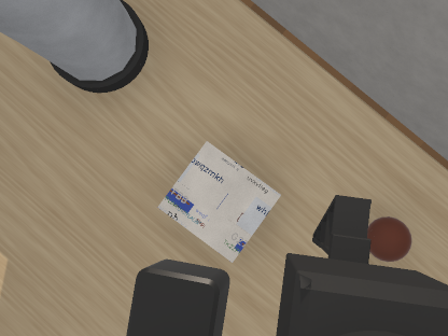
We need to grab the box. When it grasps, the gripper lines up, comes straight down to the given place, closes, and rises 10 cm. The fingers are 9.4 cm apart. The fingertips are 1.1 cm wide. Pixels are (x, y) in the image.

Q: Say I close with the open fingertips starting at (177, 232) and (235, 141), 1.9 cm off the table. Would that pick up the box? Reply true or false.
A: true
